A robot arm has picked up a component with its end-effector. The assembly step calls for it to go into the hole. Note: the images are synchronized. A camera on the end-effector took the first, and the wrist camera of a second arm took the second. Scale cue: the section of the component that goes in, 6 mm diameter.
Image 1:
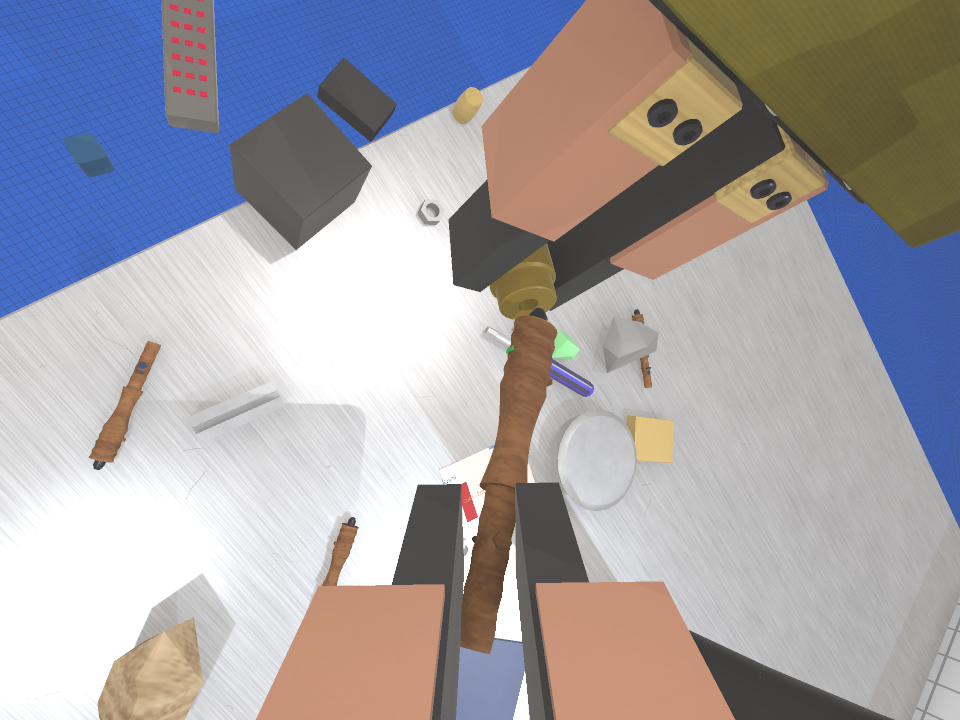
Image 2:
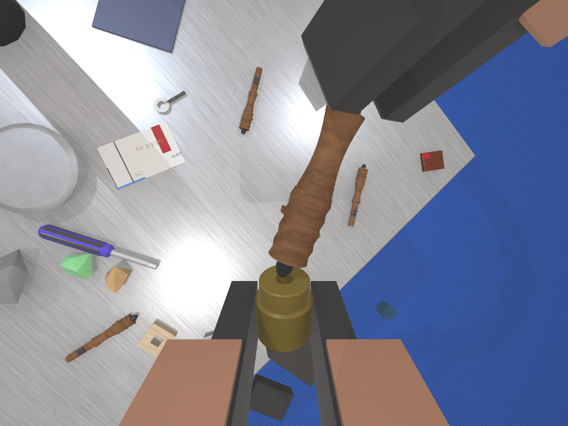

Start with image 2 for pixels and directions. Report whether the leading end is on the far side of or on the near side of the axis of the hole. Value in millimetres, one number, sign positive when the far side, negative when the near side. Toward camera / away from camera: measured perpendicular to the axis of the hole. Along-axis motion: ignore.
-3
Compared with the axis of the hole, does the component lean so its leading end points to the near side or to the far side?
near side
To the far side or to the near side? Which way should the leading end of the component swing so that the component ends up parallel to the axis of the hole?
far side
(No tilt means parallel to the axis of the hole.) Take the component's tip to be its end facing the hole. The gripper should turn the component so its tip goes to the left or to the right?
So the tip goes to the right.
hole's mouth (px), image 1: [528, 304]
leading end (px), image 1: [539, 311]
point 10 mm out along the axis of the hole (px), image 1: [535, 333]
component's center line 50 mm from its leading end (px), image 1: [506, 473]
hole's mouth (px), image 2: [284, 278]
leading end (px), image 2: [281, 274]
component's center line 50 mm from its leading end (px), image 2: [339, 126]
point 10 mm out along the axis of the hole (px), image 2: [284, 254]
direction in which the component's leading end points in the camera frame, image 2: [-0.34, 0.91, 0.22]
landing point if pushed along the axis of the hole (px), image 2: [281, 283]
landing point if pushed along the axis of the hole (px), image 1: [536, 300]
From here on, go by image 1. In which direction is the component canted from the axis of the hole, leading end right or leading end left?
right
